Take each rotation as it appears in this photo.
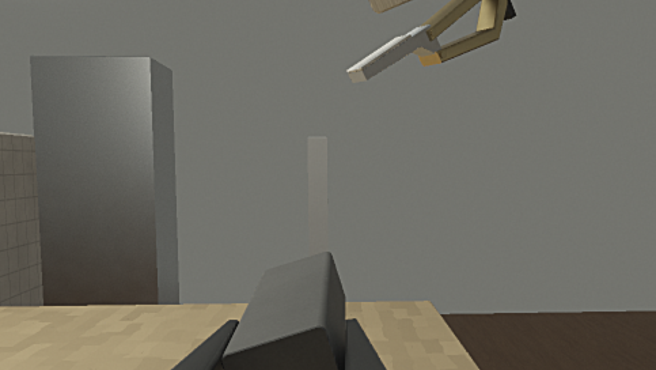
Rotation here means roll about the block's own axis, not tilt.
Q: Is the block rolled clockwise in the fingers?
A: No
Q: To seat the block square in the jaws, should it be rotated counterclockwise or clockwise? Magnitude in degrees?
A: 17° clockwise
